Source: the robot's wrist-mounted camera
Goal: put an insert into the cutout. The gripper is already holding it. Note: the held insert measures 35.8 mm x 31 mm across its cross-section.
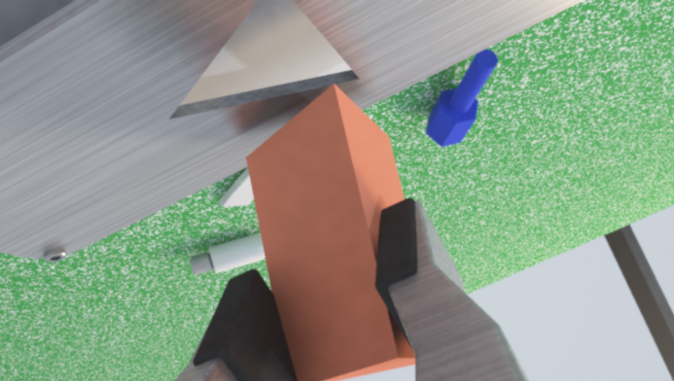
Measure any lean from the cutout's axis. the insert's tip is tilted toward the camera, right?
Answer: yes
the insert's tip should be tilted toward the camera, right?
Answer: no
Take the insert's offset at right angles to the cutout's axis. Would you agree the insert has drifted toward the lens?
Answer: No
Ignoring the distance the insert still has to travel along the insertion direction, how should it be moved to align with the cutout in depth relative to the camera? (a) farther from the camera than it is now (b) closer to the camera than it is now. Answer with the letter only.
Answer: b
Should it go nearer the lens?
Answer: Yes
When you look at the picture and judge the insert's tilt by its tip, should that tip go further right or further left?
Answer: The tip should go further left.
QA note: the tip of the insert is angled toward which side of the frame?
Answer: Right
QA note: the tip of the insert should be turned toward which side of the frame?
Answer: Left
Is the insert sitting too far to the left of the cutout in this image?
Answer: No
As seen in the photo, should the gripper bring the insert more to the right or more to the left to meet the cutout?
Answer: It should bring it more to the left.
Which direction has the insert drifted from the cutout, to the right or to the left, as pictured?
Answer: It has drifted to the right.
